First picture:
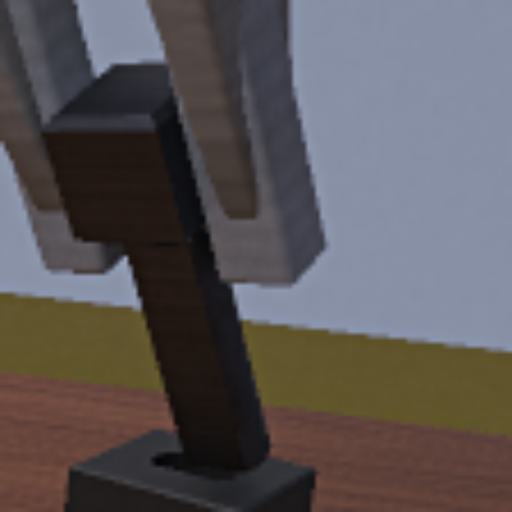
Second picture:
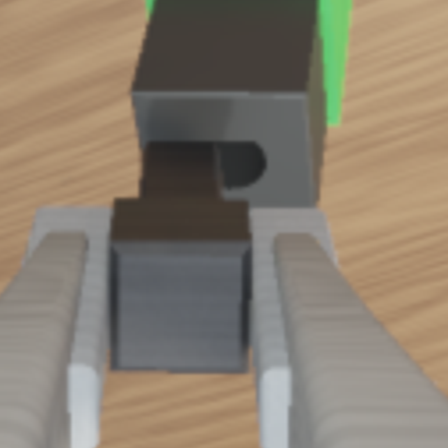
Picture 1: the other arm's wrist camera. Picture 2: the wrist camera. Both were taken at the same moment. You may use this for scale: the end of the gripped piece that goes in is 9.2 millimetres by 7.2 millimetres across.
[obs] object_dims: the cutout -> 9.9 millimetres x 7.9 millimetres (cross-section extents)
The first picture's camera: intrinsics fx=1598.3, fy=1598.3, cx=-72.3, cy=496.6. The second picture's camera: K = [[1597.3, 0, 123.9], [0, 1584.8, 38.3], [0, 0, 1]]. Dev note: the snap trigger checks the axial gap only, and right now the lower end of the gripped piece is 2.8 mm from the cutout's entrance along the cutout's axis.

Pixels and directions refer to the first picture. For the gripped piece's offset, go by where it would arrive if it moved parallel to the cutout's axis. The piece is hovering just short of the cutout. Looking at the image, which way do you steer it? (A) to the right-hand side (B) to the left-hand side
B
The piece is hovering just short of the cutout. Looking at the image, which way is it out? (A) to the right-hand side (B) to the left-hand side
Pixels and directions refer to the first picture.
A
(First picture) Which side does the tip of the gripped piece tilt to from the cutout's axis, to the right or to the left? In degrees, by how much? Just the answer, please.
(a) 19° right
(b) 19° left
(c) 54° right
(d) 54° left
a
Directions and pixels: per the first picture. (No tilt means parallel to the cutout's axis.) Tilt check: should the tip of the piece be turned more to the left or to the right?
left
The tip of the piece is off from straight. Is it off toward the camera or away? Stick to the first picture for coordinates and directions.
away
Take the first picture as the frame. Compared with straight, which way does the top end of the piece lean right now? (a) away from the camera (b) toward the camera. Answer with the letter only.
b
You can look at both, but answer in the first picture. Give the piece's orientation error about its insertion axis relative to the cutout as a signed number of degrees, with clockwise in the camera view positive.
5°
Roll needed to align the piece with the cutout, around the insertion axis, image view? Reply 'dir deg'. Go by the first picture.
ccw 5
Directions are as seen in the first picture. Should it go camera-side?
No.
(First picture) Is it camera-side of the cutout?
Yes.
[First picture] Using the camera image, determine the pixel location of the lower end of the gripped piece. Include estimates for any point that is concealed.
[228, 456]
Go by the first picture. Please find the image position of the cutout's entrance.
[195, 466]
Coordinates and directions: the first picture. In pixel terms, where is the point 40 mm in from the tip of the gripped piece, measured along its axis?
[137, 114]
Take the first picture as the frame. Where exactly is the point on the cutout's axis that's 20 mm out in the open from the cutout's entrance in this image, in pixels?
[219, 288]
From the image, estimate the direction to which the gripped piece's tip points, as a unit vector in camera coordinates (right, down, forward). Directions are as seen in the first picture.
[0.31, 0.79, 0.53]
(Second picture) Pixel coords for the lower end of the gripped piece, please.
[180, 161]
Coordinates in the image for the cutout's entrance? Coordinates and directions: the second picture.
[224, 159]
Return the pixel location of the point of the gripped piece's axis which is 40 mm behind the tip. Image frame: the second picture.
[179, 300]
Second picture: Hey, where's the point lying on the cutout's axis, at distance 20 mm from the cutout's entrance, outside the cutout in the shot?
[202, 285]
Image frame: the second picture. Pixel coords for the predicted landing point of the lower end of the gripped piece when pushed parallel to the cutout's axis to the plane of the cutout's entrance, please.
[184, 145]
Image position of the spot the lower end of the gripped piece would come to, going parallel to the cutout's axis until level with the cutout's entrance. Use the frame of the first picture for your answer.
[225, 481]
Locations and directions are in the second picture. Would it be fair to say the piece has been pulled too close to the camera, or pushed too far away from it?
pulled
